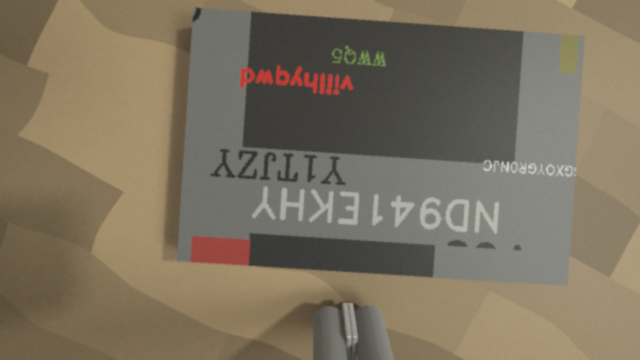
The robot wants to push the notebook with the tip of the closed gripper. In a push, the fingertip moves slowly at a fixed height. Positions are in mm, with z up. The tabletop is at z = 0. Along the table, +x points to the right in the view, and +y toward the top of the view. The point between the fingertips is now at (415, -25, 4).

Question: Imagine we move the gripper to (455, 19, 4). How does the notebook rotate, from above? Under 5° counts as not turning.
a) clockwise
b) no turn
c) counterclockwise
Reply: c

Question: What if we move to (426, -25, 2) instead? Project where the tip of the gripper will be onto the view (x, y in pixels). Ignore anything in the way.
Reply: (375, 313)

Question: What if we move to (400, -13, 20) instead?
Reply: (304, 300)

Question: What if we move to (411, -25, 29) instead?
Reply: (341, 356)

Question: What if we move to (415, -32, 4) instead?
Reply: (347, 335)

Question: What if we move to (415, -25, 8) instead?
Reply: (348, 320)
